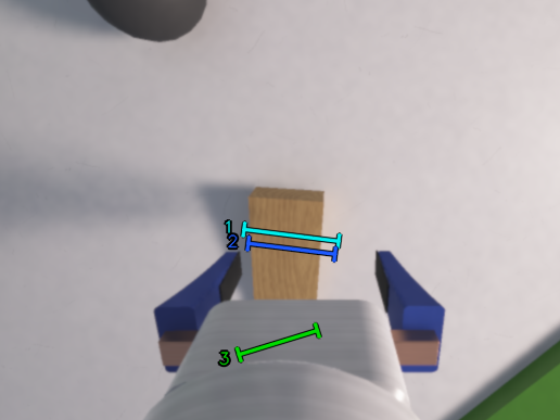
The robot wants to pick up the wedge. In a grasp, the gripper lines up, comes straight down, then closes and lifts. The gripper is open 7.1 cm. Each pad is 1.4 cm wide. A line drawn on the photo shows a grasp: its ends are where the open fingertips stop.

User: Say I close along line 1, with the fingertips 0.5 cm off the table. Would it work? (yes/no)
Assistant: yes
